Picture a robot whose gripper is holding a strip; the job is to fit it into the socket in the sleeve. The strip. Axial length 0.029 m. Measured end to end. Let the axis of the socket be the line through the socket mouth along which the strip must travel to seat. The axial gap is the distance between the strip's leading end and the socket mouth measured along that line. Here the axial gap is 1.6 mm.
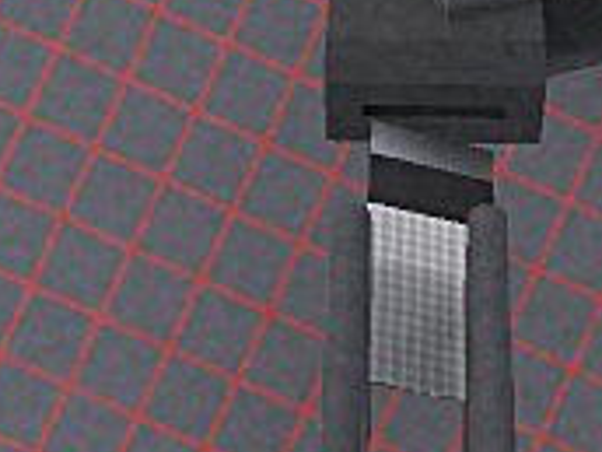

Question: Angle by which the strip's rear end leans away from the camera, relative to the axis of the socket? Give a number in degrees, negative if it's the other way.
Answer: 0
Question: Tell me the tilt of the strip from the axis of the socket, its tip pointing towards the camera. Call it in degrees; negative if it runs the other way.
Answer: 0
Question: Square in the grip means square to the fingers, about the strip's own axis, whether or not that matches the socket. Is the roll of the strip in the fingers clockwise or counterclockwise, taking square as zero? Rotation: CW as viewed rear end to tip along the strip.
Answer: clockwise
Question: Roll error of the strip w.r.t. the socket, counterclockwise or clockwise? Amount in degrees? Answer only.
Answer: clockwise, 19 degrees
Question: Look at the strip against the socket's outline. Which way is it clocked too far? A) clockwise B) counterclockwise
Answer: A
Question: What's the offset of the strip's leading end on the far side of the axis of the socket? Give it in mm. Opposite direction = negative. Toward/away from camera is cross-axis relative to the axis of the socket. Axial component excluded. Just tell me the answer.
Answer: 1.5
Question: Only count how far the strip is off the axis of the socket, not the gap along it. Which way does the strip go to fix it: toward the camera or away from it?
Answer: Toward the camera, 1.5 mm.
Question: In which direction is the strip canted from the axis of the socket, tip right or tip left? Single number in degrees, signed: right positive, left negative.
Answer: 0
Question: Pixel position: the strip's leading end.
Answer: (432, 137)
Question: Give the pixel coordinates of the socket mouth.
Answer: (434, 113)
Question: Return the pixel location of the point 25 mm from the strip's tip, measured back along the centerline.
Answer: (431, 354)
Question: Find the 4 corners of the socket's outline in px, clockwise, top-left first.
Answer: (363, 107), (505, 109), (504, 120), (363, 118)
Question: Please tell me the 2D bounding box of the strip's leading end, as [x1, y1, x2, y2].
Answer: [371, 120, 492, 153]
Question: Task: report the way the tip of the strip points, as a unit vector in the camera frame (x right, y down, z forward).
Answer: [0.02, -0.74, 0.67]
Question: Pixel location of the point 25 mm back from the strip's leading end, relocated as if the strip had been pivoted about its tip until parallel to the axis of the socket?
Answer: (431, 354)
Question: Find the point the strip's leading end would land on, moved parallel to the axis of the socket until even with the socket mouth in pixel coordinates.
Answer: (432, 124)
